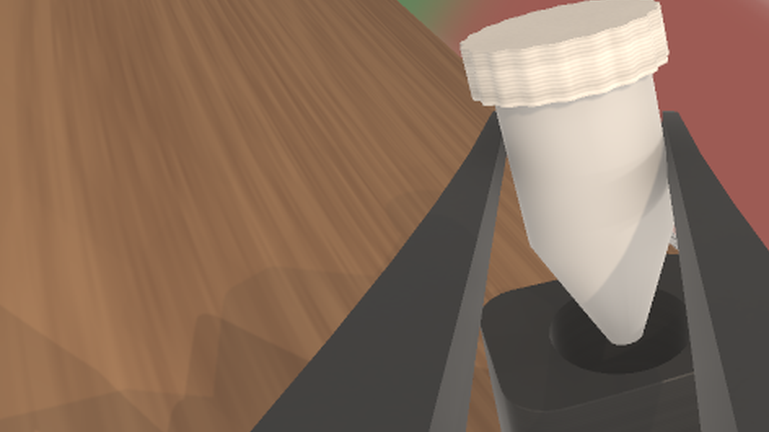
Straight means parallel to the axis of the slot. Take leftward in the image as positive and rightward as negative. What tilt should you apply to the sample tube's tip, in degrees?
7°
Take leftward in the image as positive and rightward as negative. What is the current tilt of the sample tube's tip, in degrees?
-7°
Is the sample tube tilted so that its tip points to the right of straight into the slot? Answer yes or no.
yes
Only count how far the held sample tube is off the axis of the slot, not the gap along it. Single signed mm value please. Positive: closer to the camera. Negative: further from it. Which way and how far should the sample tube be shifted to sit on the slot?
-3.2
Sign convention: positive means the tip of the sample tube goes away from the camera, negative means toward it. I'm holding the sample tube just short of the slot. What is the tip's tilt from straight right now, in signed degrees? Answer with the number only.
-5
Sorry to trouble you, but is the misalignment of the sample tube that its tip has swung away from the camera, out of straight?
No
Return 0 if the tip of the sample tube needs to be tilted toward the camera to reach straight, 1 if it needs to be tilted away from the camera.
1
